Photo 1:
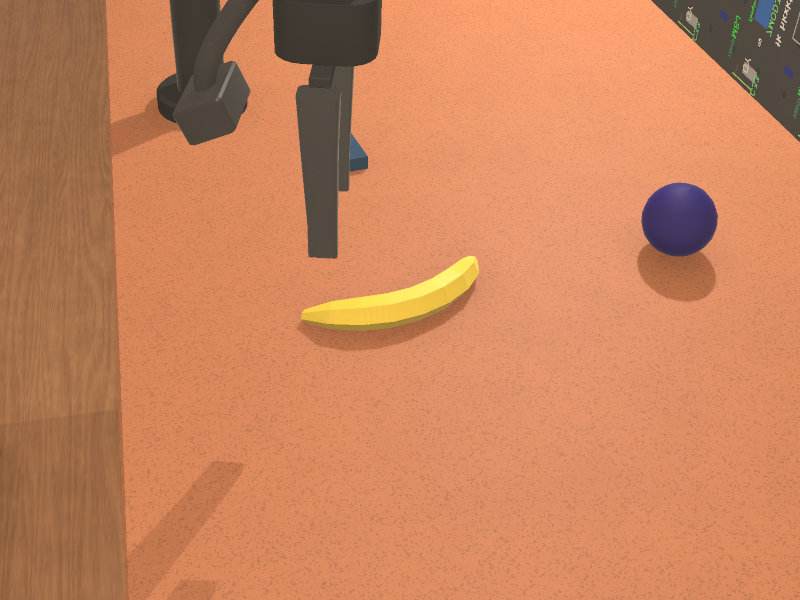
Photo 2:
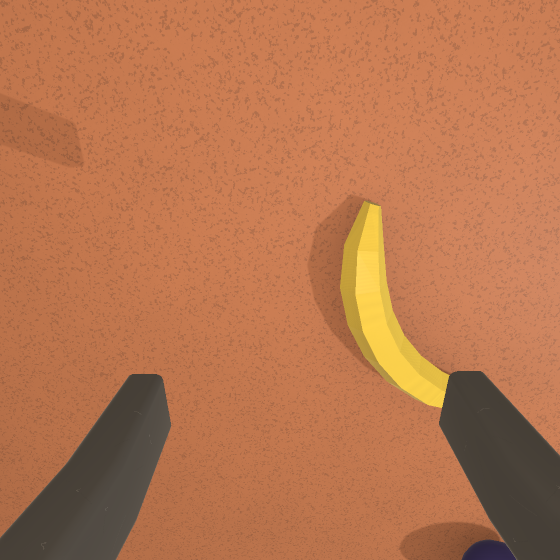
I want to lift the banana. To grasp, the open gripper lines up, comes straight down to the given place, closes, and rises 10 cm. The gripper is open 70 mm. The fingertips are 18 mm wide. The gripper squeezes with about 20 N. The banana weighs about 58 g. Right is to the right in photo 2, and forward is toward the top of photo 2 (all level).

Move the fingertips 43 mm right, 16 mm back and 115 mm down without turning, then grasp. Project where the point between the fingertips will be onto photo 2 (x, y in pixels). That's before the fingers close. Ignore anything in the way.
[368, 279]

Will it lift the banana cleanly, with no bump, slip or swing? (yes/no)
yes

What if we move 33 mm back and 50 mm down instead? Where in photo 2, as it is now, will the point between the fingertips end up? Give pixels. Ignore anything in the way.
[295, 377]

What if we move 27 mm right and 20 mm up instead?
[444, 472]

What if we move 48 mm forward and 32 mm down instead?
[302, 189]

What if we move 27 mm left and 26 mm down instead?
[216, 344]
